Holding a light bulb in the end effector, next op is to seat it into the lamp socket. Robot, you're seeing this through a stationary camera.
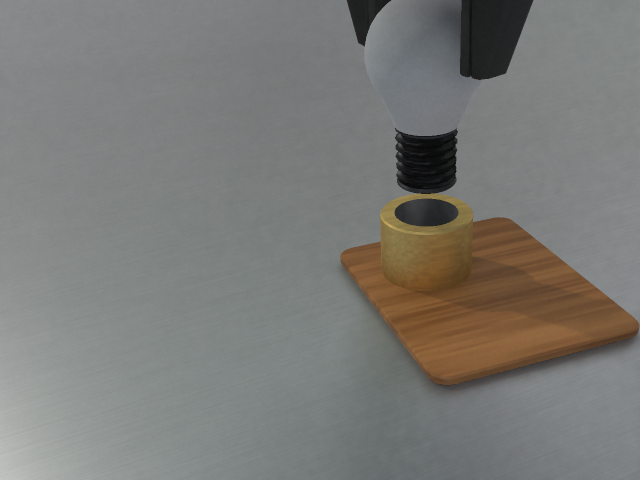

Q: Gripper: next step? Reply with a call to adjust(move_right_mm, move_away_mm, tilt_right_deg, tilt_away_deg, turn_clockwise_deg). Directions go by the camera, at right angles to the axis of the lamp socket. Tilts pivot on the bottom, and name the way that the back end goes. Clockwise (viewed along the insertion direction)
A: adjust(0.1, 0.0, 0, 0, 0)
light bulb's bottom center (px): (426, 182)
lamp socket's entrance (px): (426, 212)
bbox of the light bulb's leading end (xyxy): [396, 170, 455, 194]
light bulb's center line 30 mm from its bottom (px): (426, 53)
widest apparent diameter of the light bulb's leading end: 59 px
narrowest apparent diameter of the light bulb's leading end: 24 px
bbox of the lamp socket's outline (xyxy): [394, 198, 458, 226]
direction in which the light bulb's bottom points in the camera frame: [0.06, 0.88, 0.47]
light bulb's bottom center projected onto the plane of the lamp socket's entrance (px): (426, 212)
